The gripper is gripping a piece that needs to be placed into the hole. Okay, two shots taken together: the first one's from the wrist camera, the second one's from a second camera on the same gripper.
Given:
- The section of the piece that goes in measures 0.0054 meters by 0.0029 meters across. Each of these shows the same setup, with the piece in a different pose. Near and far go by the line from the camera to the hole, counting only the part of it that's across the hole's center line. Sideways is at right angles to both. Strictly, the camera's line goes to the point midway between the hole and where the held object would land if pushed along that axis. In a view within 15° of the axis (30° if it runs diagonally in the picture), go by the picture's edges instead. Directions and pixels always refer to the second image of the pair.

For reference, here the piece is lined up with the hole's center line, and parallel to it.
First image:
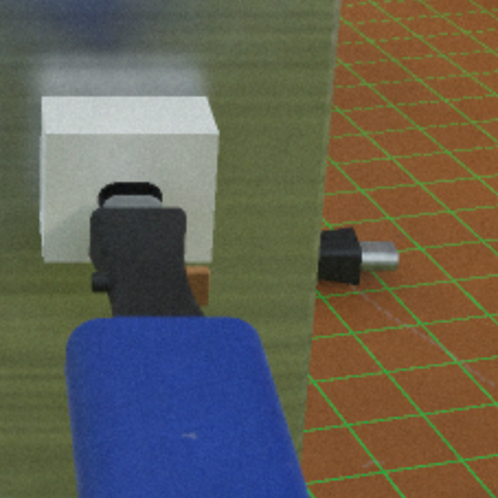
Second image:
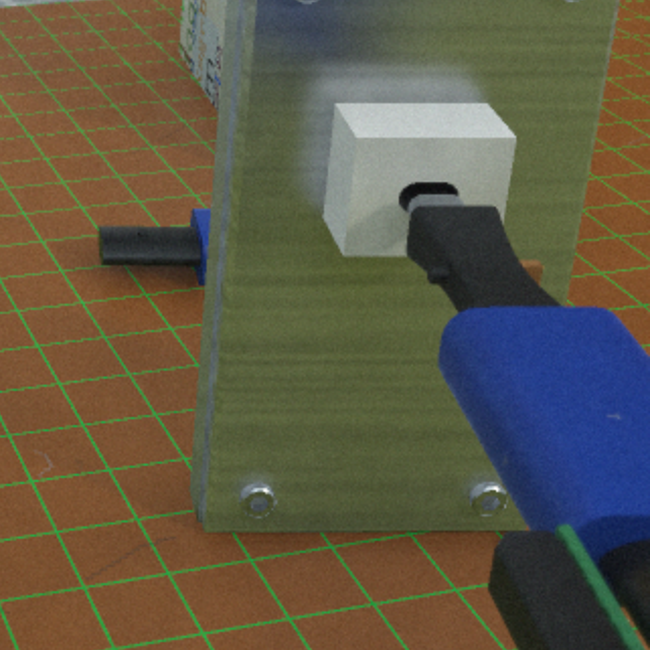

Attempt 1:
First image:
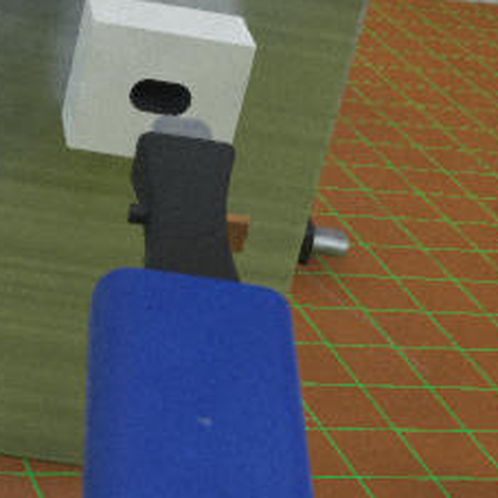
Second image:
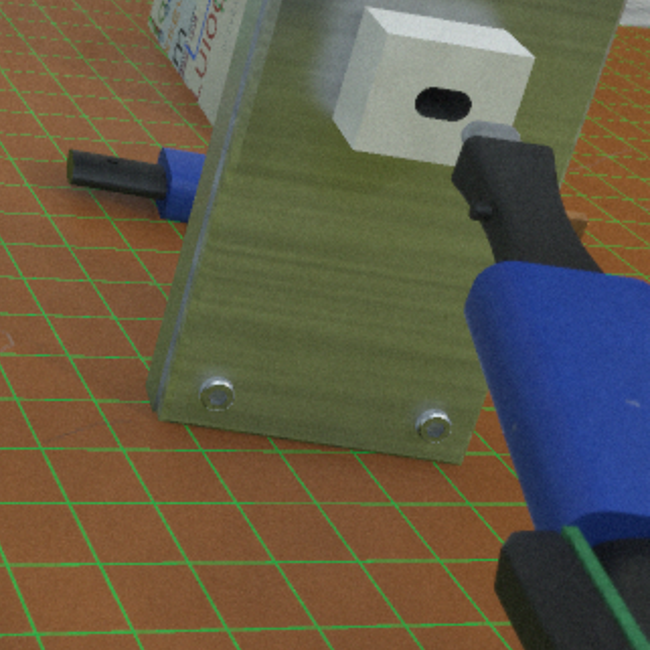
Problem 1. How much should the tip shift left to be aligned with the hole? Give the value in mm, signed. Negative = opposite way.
0.4

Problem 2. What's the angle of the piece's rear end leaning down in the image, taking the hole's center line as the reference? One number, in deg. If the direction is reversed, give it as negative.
10

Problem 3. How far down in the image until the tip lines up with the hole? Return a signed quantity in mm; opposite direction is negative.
1.7
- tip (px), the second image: (489, 134)
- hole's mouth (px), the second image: (443, 104)

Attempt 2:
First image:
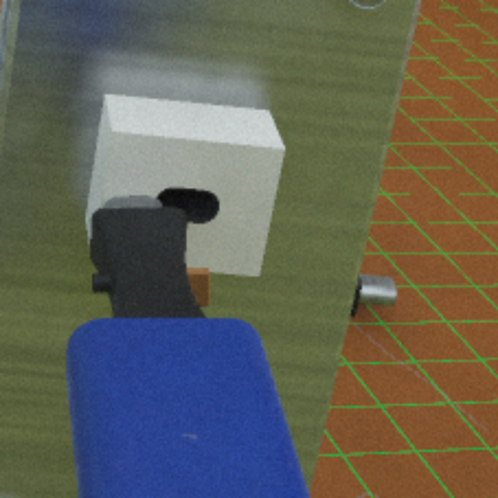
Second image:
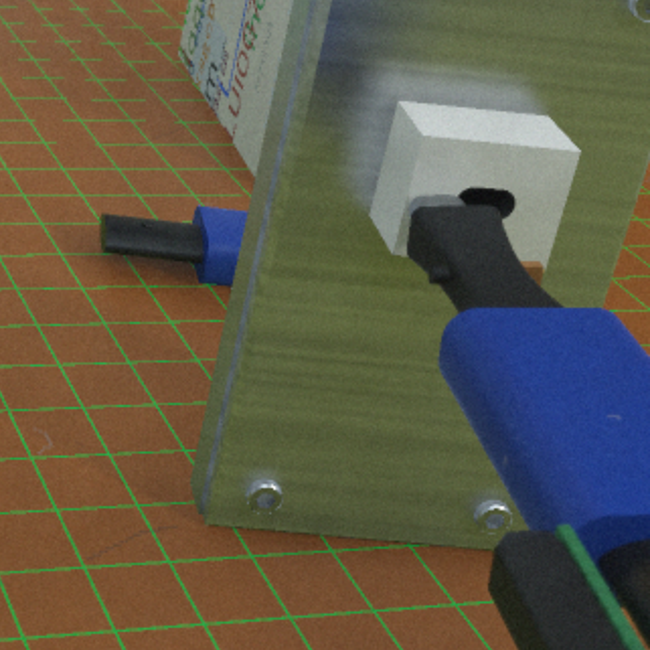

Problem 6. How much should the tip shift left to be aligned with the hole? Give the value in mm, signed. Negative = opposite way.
-4.1

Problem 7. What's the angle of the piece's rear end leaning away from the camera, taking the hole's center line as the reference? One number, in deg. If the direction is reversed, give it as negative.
0
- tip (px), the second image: (435, 207)
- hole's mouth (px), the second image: (485, 203)

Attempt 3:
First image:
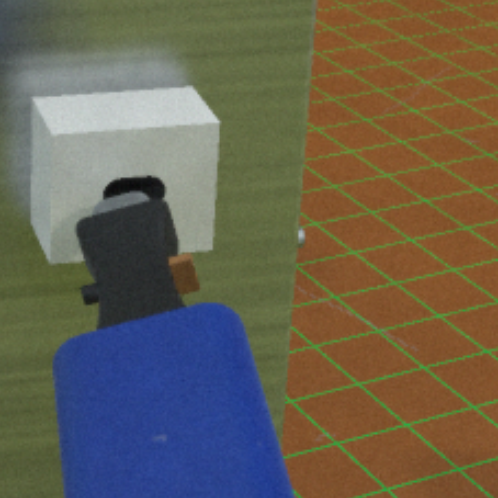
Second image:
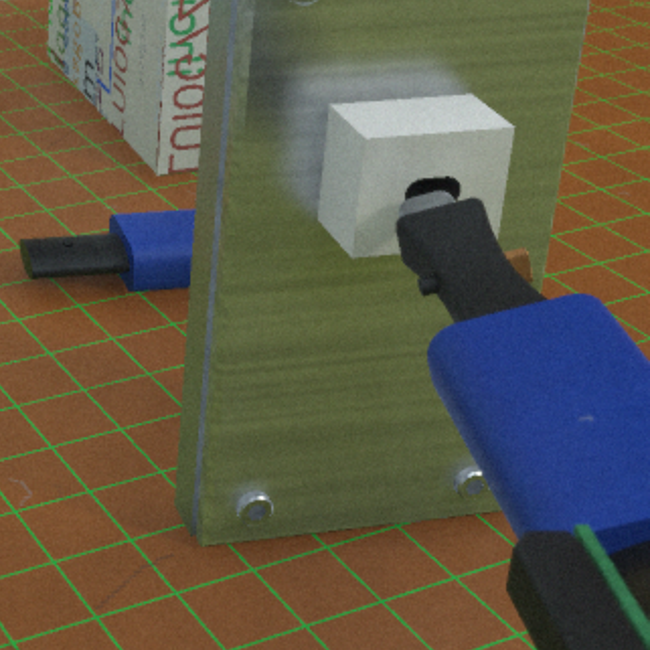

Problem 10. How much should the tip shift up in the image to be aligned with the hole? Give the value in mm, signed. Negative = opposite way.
1.4

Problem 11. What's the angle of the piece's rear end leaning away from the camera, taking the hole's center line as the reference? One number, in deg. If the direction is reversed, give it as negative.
-7

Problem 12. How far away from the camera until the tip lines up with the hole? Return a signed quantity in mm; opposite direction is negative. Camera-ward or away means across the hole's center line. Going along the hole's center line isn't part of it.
0.8
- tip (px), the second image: (425, 206)
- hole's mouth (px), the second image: (432, 193)
